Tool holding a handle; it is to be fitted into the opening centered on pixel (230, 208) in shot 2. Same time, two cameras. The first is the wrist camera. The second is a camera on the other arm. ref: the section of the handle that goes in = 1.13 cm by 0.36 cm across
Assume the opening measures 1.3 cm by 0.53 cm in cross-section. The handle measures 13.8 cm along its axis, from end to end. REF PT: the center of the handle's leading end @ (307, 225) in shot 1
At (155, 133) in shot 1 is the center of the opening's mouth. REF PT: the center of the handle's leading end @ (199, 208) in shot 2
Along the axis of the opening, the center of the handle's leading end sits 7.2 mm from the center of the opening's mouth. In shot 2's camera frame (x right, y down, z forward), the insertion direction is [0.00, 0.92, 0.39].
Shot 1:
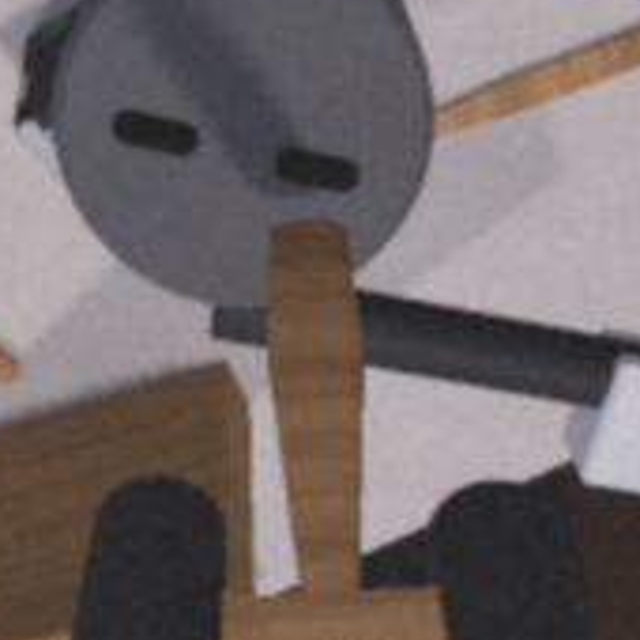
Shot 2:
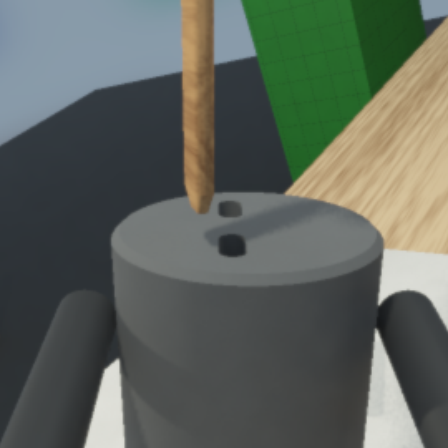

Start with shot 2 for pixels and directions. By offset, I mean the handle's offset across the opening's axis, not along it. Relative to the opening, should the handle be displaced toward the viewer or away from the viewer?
Away from the viewer
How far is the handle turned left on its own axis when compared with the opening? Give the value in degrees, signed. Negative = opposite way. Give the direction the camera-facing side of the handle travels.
-16
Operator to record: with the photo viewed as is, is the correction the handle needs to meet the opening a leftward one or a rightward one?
Rightward
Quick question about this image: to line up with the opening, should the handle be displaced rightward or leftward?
It should be displaced rightward.
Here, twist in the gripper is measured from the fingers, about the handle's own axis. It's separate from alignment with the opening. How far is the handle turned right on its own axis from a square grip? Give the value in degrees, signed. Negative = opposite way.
3
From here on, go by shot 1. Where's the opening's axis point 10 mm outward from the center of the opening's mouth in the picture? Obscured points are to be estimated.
(150, 152)
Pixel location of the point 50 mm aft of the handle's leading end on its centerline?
(316, 367)
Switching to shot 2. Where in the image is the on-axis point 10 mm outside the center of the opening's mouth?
(230, 164)
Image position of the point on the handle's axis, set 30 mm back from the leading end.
(197, 38)
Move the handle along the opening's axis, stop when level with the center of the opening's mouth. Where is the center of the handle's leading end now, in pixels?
(199, 245)
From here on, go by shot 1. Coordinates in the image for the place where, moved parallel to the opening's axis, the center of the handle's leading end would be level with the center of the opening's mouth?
(306, 210)
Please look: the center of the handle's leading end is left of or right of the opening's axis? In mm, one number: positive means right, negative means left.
22.9
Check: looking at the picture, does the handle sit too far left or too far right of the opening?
Too far right
